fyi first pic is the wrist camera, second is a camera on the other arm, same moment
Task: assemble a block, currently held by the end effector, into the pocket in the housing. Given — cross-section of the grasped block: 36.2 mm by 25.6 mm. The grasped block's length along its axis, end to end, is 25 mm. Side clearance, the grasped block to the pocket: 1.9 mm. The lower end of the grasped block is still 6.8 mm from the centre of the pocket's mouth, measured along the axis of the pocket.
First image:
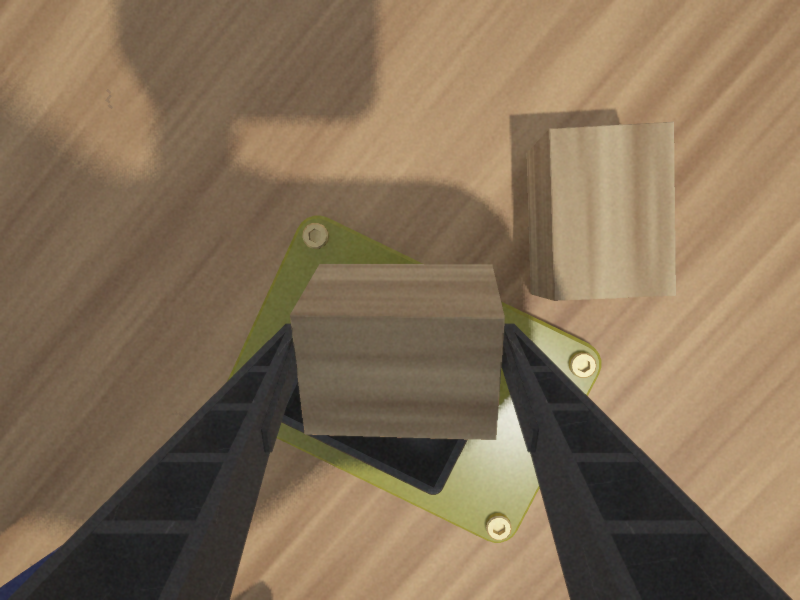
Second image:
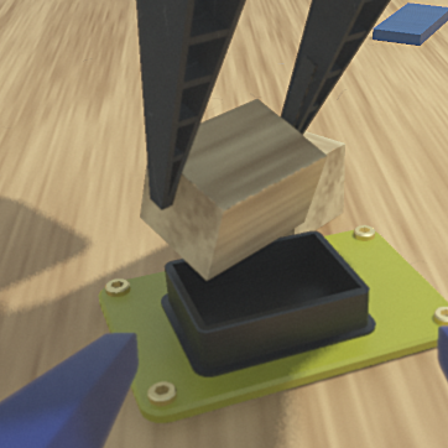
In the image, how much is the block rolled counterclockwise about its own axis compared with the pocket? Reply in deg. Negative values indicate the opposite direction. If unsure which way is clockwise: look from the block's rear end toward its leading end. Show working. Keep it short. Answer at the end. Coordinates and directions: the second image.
Across its leading end, its midline runs from [192, 191] to [258, 250]
Matched to the pocket, that would run from [210, 186] to [239, 256]
So it's rolled about 26° counterclockwise
Answer: +26
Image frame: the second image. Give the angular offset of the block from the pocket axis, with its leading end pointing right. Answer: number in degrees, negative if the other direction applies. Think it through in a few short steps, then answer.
Leading end at [224, 220]
20 mm back along its center line: [238, 164]
If it were straight, that would be at [219, 150]
The difference has a component of 18.1 px right
At about 4.04 px/mm, that's 18.1 / 4.04 = 4.5 mm
Its rear end leans asin(4.5 / 20) = 13° that way, so its leading end points left
Answer: -13
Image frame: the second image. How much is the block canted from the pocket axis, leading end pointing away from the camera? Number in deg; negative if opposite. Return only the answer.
+17
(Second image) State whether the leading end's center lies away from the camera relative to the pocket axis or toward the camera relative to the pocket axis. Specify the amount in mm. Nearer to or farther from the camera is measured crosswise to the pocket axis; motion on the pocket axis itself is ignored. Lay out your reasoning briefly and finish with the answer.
The second image: leading end at [224, 220], pocket at [264, 275]
The first image: leading end at [406, 318], pocket at [384, 396]
Let g be the gap along the axis, d the offset away from the second image's camera, and s the offset to the right in the second image
s ≈ -9.5 mm
In the second image it looks 15.0 mm out along the axis: 0.84 g + 0.54 d + 0.02 s = 15.0
In the first image it looks -17.6 mm out along the axis: 0.26 g - 0.85 d + 0.45 s = -17.6
Solving: g = 6.7 mm, d = 17.7 mm
Answer: away, 17.7 mm
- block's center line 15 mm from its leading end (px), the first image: [401, 353]
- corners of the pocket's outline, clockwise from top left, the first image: [334, 303], [489, 378], [433, 487], [282, 414]
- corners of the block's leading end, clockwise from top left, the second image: [139, 217], [240, 167], [304, 222], [206, 281]
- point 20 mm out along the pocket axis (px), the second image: [261, 205]
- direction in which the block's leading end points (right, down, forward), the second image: [-0.26, 0.62, 0.74]
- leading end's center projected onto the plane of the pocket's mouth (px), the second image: [226, 242]
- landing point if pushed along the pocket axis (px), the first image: [406, 315]
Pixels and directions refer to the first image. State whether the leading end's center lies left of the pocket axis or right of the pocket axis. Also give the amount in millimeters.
right, 5.2 mm
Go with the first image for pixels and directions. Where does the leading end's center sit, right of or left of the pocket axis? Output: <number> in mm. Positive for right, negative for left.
+5.2
